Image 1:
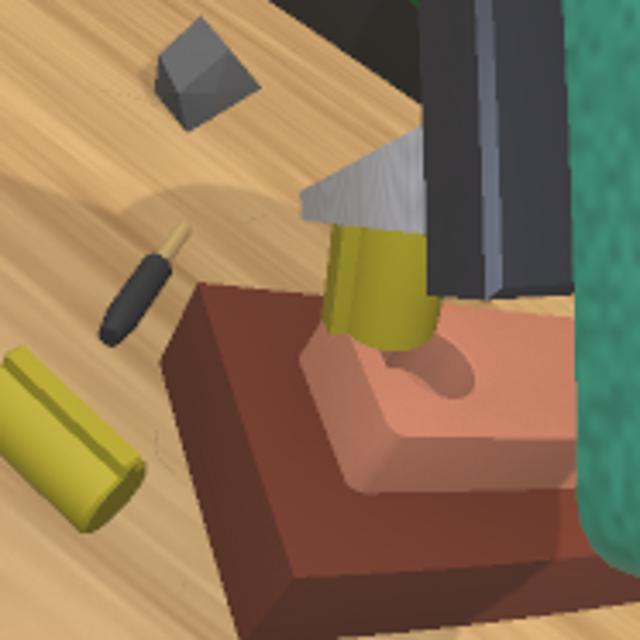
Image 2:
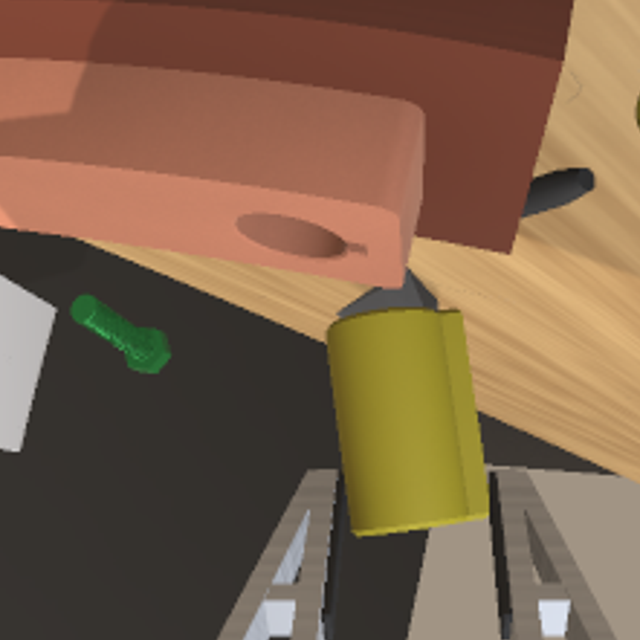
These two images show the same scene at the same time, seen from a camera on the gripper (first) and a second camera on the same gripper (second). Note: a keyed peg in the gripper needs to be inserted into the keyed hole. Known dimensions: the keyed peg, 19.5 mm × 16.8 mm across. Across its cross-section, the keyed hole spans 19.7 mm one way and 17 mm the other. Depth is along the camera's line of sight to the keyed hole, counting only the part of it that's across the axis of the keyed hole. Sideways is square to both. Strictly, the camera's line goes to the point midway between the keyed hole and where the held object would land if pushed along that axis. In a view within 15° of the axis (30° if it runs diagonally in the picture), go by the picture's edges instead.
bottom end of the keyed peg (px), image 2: x=383, y=320

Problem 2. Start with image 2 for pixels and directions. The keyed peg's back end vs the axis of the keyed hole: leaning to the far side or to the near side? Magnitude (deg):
far side, 1.4°

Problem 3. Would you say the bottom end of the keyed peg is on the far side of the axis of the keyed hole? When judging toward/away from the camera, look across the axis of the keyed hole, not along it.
no

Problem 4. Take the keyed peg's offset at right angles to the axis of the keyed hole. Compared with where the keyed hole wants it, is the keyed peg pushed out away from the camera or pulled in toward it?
Pulled in
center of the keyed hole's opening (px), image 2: x=290, y=238
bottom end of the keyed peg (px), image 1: x=387, y=319
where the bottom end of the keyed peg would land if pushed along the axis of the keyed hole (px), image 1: x=361, y=358
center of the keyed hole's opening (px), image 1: x=435, y=361

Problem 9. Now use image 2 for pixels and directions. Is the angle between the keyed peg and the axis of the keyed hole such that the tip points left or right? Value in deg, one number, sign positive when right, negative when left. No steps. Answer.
-20.0
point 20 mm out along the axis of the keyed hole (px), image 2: x=257, y=367
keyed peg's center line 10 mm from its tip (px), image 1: x=395, y=274
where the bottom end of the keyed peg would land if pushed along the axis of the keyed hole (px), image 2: x=397, y=256
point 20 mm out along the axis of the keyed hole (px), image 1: x=491, y=284
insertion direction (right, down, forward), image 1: [-0.44, 0.72, 0.54]
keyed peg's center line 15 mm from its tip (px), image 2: x=397, y=424
